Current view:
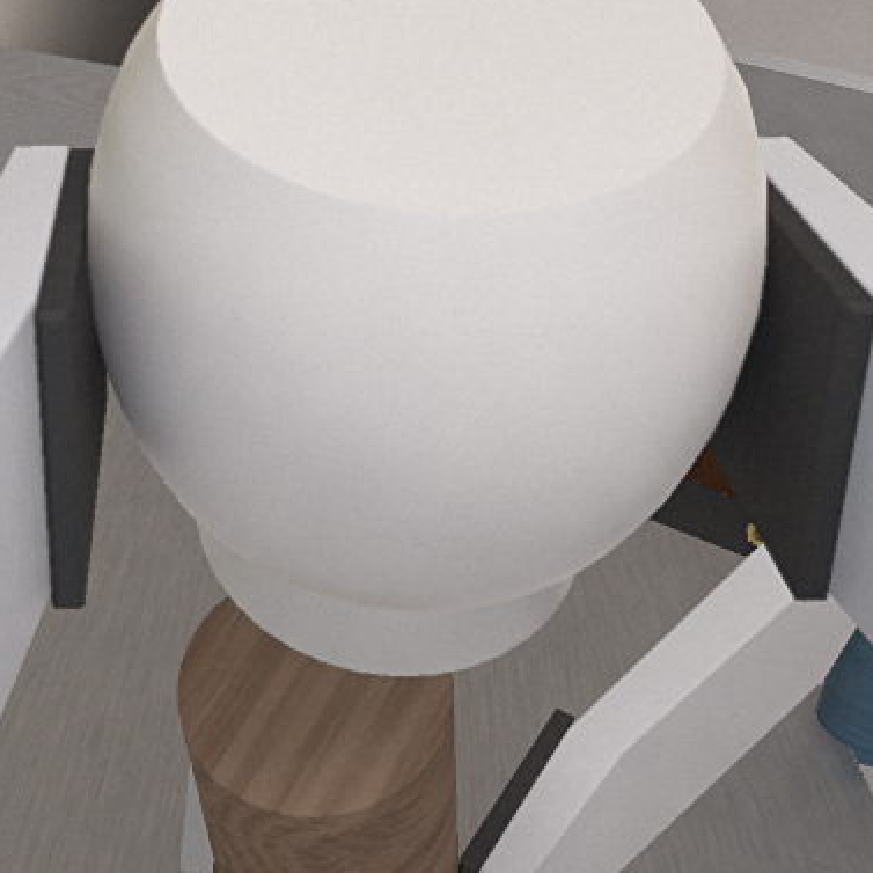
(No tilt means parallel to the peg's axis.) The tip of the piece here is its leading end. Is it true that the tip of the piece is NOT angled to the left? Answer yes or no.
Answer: no
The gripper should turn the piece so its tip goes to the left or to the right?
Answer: So the tip goes to the right.
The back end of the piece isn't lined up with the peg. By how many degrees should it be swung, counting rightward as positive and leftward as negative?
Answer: -6°
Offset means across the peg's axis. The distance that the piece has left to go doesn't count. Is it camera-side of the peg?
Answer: No.
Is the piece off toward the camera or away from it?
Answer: away
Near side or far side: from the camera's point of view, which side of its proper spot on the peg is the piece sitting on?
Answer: Far side
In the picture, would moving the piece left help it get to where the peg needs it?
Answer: Yes
